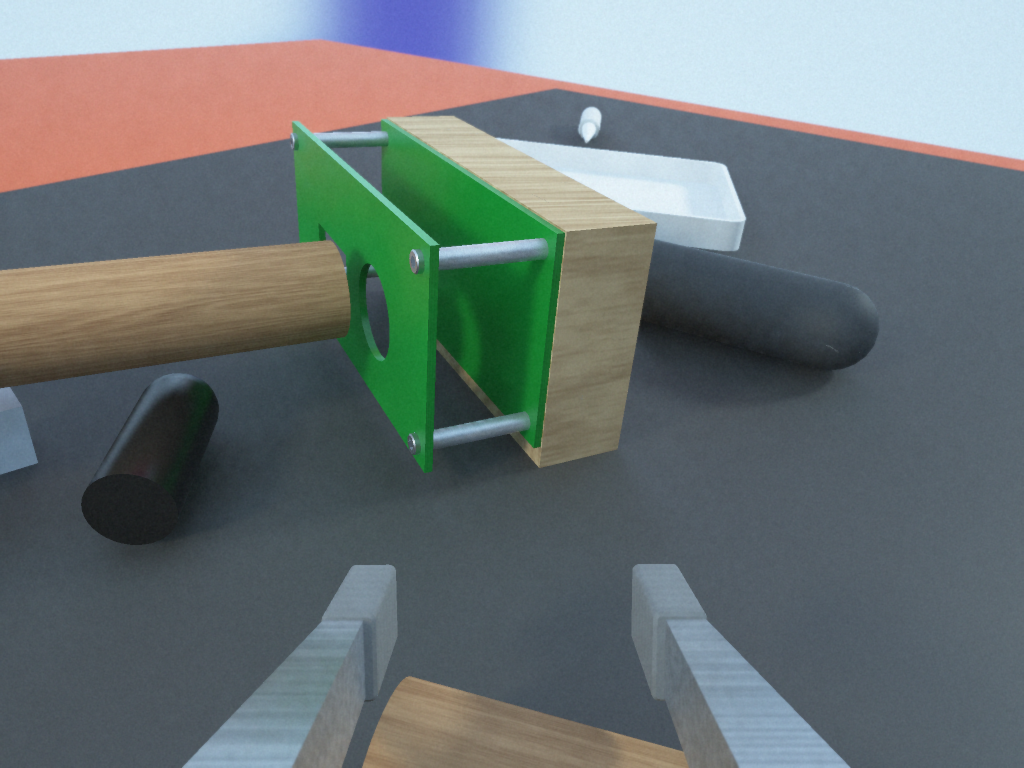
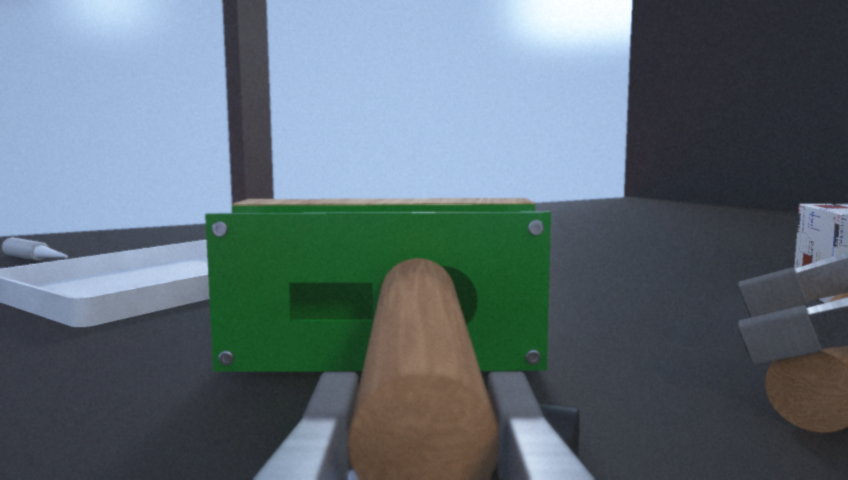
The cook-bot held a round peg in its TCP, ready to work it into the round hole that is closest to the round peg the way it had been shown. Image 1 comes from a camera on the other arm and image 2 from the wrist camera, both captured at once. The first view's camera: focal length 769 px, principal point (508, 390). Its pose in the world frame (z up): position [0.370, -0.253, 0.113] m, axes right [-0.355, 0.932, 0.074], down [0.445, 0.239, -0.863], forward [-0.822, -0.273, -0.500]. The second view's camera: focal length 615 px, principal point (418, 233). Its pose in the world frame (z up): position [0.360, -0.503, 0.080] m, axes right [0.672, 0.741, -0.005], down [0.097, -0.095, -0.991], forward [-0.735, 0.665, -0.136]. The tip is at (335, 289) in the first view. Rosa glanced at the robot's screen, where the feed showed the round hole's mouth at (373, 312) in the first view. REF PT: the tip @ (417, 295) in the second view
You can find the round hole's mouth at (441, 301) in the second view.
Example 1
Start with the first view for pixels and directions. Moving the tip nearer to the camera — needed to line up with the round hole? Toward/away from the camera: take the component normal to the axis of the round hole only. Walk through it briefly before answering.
The first view: tip at (335, 289), round hole at (373, 312)
The second view: tip at (417, 295), round hole at (441, 301)
Let g be the gap along the axis, d the offset away from the first view's camera, and s the offset downward in the first view
s ≈ -7.5 mm
In the first view it looks 9.2 mm out along the axis: 0.96 g + 0.28 d + 0.01 s = 9.2
In the second view it looks -8.1 mm across the axis (right is positive): -0.95 d + 0.3 s = -8.1
Solving: g = 7.9 mm, d = 6.2 mm
Answer: Yes

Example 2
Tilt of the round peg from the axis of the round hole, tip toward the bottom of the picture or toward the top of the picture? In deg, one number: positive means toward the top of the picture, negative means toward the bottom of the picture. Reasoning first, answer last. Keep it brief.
Tip at (335, 289)
50 mm back along its center line: (134, 313)
If it were straight, that would be at (134, 312)
The difference has a component of 1.5 px toward the bottom of the picture
At about 4.14 px/mm, that's 1.5 / 4.14 = 0.4 mm
Its tail end leans asin(0.4 / 50) = 0° that way
Answer: 0

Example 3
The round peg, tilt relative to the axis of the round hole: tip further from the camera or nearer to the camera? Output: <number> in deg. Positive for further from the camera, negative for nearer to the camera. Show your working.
If it were straight, the round peg would be seen about 76° from end-on
It's seen about 76° from end-on
Its tail end leans 76 - 76 = 0°
Answer: 0
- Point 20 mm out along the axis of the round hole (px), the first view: (299, 322)
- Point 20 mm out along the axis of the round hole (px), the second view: (443, 316)
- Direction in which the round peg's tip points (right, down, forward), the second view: [-0.01, -0.14, 0.99]
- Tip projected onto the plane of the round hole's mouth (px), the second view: (417, 290)
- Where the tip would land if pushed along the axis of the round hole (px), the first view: (363, 286)

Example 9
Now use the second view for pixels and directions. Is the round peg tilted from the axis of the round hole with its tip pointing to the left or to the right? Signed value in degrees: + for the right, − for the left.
-1

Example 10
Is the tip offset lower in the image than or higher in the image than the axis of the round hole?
Higher
